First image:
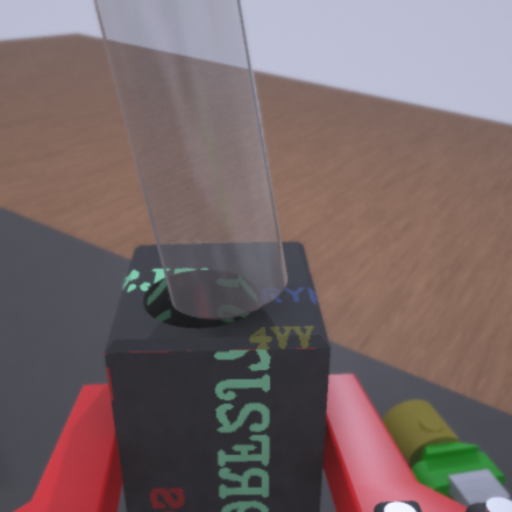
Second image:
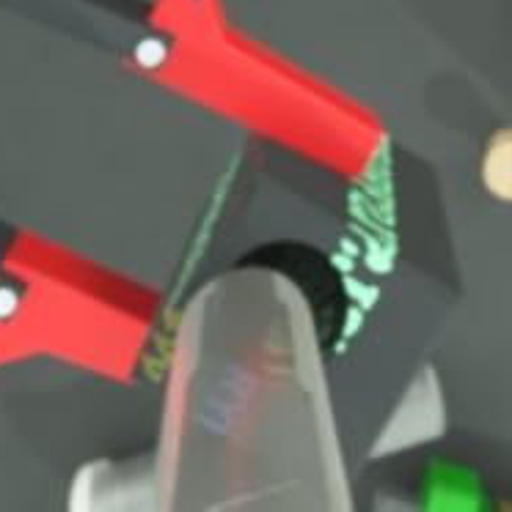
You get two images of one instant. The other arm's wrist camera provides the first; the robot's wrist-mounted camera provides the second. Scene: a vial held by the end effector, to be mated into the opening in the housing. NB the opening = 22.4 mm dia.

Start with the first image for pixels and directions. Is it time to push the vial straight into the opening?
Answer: Not yet. Tilt the vial's rear end 9 degrees right and 3 degrees toward the camera, pivoting on its tip. Move the vial 5 mm left and 4 mm away from the camera. Then slide it straight in.
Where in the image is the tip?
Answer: (230, 292)
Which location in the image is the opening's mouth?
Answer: (201, 296)
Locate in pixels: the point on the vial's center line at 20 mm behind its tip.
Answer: (208, 189)
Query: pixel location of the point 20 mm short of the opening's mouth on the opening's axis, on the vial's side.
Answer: (196, 198)
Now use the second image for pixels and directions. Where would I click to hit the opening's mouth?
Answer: (282, 309)
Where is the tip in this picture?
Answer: (244, 337)
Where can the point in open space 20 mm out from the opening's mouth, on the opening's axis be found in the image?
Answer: (270, 377)
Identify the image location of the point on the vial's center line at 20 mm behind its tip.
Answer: (246, 391)
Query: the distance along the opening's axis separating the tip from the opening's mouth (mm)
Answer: 3
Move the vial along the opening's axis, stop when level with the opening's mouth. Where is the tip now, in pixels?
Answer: (247, 328)
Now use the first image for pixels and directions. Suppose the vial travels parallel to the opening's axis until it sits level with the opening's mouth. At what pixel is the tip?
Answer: (230, 305)
